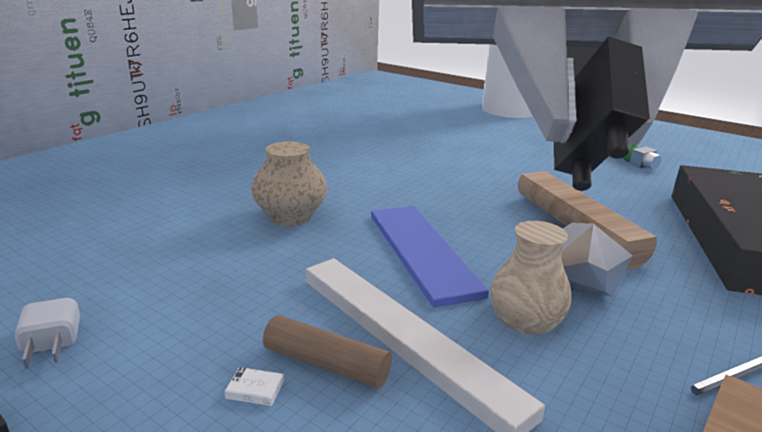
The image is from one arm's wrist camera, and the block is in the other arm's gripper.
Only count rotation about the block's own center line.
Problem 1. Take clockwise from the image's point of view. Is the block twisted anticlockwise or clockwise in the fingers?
clockwise

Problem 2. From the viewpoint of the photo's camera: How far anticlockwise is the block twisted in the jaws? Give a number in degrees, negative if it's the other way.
-17

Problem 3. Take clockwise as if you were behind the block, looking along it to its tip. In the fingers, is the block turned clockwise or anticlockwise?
anticlockwise
